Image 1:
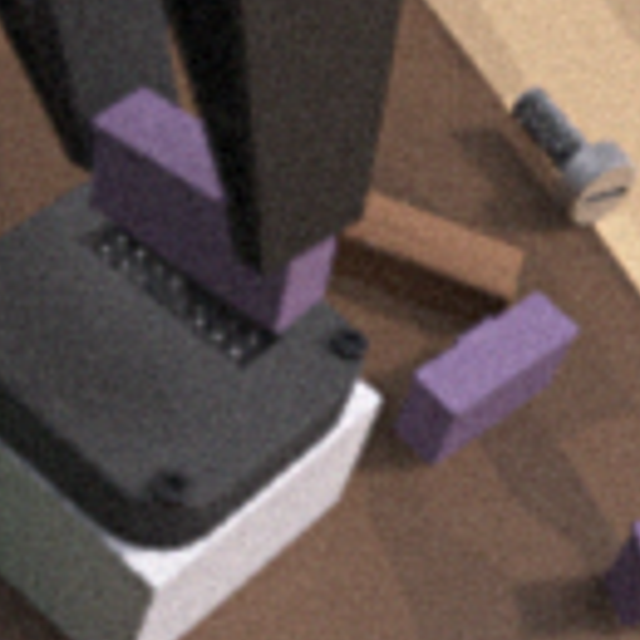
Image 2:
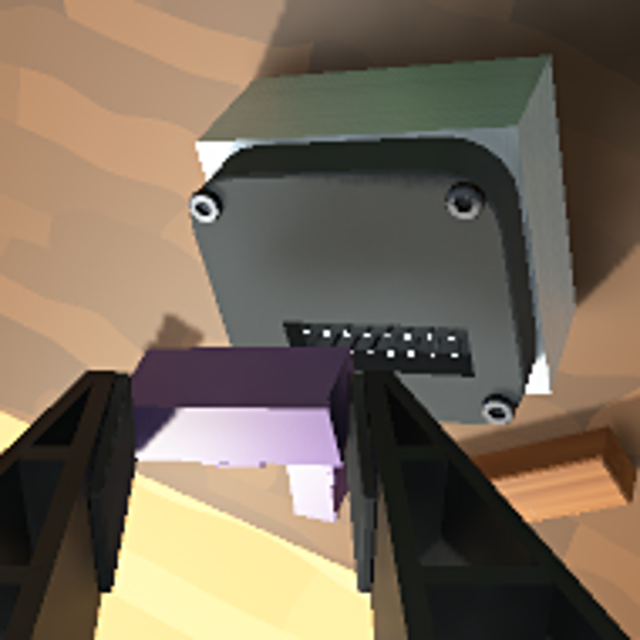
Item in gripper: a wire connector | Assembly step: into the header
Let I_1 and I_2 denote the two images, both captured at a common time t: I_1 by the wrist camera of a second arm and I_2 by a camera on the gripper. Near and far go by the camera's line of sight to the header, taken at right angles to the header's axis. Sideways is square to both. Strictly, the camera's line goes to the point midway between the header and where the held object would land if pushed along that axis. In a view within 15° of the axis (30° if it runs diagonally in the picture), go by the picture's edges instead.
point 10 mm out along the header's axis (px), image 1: (191, 245)
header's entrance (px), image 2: (376, 348)
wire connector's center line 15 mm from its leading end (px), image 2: (224, 429)
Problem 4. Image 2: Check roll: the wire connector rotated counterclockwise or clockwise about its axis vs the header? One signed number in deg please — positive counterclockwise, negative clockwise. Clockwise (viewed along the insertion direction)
0
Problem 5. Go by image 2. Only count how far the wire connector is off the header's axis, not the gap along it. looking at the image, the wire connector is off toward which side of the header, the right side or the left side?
the left side
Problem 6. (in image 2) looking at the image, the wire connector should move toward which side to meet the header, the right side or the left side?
the right side
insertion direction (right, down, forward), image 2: [0.37, -0.60, 0.71]
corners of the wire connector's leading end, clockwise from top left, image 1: (89, 207), (136, 176), (322, 298), (276, 335)
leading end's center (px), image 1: (203, 252)
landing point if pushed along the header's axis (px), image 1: (170, 369)
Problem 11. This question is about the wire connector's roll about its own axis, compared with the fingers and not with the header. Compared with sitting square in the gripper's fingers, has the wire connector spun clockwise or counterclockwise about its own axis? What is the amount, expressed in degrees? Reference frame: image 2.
counterclockwise, 14°
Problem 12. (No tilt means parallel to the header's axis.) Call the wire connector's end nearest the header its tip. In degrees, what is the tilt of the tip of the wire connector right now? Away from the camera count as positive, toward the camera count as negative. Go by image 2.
+4°
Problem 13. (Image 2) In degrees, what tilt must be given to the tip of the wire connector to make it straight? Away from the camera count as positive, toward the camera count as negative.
-4°
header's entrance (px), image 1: (179, 287)
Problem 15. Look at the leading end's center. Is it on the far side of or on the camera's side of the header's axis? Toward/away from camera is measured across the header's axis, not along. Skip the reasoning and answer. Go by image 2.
camera's side
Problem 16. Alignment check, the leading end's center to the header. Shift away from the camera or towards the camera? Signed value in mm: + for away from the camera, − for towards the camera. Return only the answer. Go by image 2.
5.7
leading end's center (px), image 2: (253, 372)
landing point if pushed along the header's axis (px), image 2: (308, 284)
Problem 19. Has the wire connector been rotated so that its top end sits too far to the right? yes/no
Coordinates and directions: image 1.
no
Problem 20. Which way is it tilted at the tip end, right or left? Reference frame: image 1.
right
